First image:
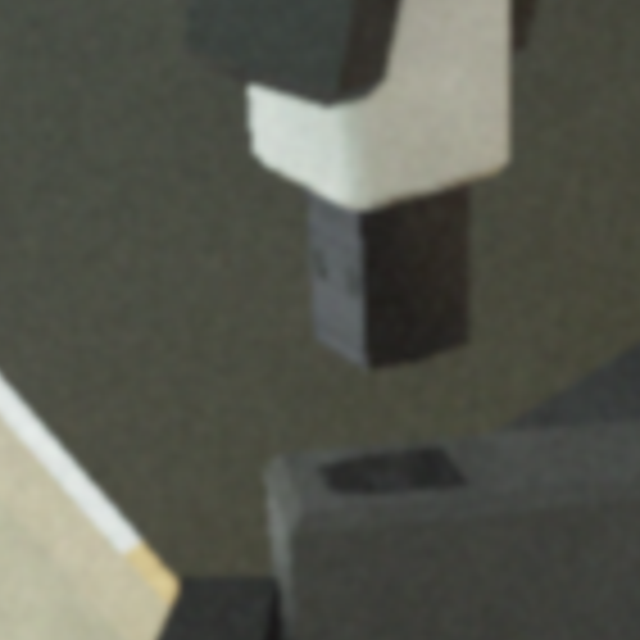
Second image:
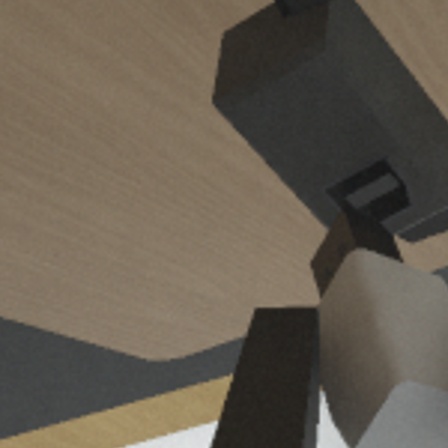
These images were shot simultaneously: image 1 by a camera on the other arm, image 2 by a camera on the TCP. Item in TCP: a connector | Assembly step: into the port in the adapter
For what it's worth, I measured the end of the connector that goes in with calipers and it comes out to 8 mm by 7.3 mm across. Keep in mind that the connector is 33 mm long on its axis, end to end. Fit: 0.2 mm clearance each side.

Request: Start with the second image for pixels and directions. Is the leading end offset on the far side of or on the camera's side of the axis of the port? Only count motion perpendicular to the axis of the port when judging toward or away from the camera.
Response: Far side
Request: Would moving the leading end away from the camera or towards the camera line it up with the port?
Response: Towards
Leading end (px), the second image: [353, 244]
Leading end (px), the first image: [387, 340]
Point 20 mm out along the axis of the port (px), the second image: [372, 312]
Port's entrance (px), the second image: [372, 195]
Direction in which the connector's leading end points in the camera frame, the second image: [-0.24, -0.56, 0.79]
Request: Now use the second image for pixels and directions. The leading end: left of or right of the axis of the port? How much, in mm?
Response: Left, 2.1 mm
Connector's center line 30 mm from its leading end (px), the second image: [413, 411]
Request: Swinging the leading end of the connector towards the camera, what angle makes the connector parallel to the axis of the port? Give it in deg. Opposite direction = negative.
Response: +8
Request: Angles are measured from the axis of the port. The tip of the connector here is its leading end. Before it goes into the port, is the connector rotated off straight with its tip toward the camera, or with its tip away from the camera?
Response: It's rotated with its tip away from the camera.
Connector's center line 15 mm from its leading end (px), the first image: [379, 115]
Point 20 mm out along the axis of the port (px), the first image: [368, 158]
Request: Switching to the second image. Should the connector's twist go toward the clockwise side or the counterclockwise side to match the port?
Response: clockwise
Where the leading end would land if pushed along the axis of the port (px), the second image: [354, 199]
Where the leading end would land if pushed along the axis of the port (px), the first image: [395, 462]
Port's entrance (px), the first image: [389, 472]
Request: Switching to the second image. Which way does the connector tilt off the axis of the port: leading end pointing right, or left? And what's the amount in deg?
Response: Left, 11°
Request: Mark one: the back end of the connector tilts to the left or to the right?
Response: right
